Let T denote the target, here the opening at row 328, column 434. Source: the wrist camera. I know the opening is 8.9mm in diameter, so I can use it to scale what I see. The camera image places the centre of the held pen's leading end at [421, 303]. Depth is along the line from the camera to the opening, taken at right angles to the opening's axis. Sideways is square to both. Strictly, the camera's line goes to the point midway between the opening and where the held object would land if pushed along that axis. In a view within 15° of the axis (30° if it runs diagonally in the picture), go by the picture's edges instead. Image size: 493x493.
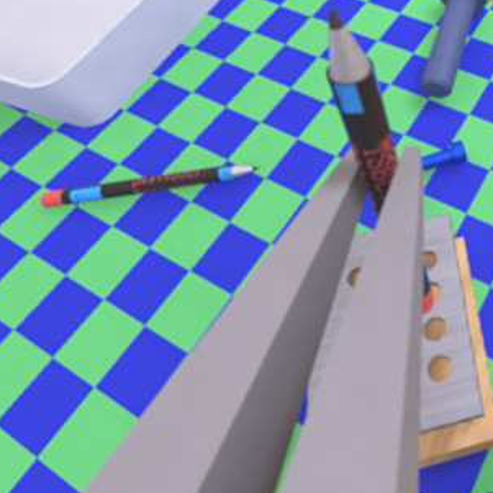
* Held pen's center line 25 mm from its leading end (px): [410, 265]
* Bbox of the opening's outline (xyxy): [423, 316, 446, 341]
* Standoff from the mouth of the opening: 37.4 mm
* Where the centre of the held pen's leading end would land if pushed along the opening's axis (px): [440, 341]
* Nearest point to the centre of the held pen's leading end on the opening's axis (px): [415, 288]
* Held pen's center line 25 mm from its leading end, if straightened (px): [404, 268]
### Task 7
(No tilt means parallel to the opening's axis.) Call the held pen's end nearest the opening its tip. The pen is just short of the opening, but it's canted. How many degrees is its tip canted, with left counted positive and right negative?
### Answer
+4°
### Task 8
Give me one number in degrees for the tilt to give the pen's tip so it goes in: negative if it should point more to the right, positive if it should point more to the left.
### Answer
-4°
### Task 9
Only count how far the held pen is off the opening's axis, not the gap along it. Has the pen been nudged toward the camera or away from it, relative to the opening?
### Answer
Toward it
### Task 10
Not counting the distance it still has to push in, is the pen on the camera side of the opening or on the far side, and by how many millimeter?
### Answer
On the camera side, 5.3 mm.
